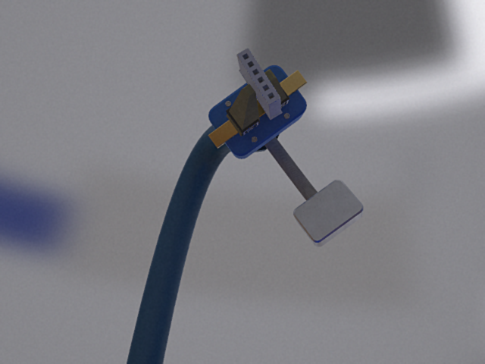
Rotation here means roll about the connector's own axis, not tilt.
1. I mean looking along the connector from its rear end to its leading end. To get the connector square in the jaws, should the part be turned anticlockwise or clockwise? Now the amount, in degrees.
Clockwise, 5°

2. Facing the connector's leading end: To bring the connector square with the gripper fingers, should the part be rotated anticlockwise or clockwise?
Anticlockwise

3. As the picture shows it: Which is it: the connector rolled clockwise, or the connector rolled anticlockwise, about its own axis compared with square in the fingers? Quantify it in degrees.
Clockwise, 5°

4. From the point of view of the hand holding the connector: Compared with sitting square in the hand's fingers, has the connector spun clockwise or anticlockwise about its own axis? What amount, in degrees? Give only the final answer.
Anticlockwise, 5°
